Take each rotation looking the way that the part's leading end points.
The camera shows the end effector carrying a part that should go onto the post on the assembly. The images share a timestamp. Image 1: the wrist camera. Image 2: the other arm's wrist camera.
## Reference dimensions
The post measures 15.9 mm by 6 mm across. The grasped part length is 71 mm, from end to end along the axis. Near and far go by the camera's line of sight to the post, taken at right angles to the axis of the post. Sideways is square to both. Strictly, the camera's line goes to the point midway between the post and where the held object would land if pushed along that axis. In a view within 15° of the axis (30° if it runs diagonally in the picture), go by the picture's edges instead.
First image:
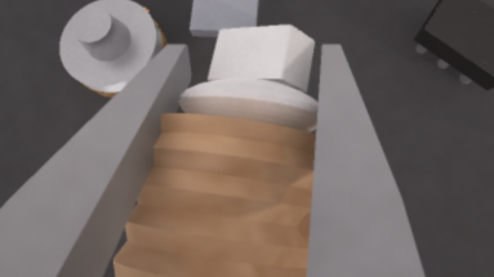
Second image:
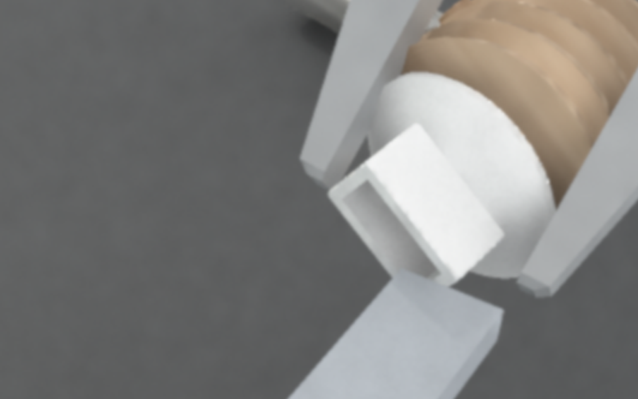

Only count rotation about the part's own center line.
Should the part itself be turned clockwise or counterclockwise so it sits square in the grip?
clockwise
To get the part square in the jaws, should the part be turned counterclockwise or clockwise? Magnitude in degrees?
clockwise, 27.7 deg
